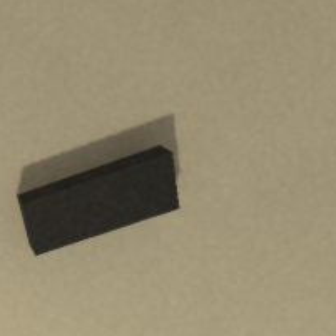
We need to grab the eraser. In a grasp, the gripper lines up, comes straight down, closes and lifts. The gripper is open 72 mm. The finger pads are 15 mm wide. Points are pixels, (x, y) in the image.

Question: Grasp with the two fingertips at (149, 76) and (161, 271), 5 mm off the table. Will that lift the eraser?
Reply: Yes
